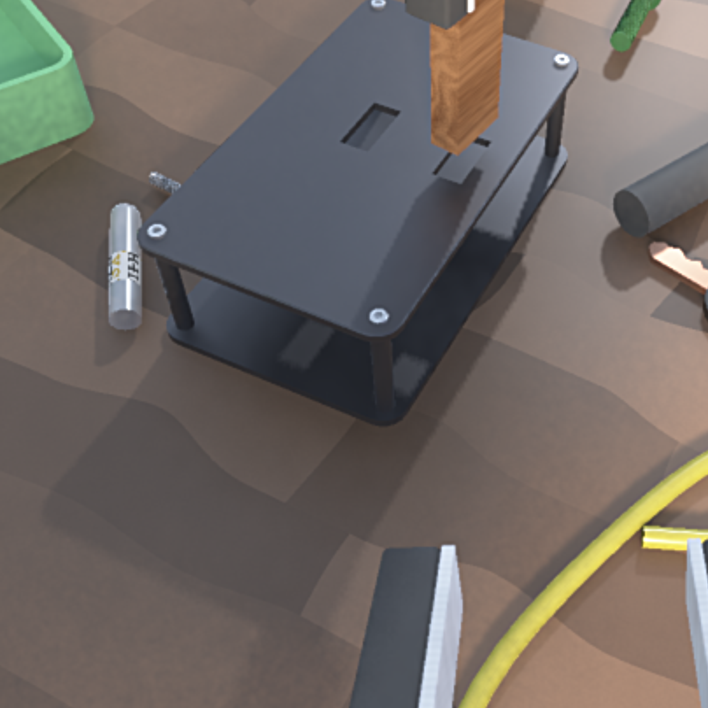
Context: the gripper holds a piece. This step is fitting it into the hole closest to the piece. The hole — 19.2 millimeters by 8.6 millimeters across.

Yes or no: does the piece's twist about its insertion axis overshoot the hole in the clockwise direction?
Yes

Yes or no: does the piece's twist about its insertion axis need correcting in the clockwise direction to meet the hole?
No

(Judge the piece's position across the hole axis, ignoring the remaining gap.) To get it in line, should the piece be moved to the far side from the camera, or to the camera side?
To the camera side, 1.3 mm.

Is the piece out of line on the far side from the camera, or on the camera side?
On the far side from the camera, 1.3 mm.
